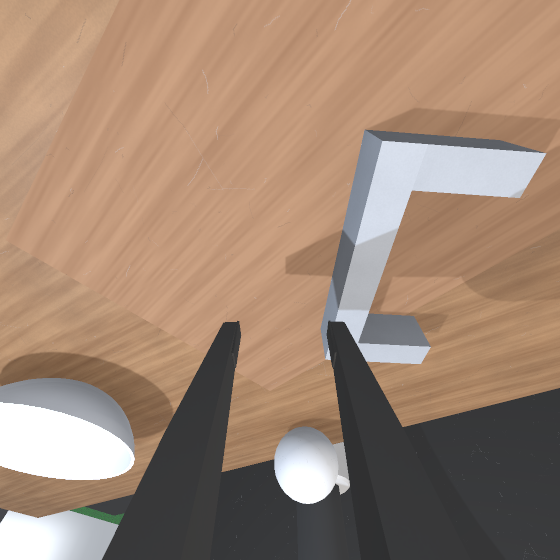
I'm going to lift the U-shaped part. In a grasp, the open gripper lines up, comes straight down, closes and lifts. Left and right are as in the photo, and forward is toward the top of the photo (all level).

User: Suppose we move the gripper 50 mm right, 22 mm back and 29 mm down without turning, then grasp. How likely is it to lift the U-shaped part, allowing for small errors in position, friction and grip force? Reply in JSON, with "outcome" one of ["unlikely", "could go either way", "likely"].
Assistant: {"outcome": "likely"}

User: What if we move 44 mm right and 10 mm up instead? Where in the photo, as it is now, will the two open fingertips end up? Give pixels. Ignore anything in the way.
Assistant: [324, 342] and [417, 342]

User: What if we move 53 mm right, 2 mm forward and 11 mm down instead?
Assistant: [337, 312] and [421, 311]

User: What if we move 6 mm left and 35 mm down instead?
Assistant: [237, 287] and [310, 287]

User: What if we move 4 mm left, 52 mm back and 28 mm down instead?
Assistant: [245, 349] and [309, 349]

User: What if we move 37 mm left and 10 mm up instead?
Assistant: [165, 341] and [256, 341]

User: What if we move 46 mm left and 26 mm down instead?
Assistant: [170, 296] and [245, 295]
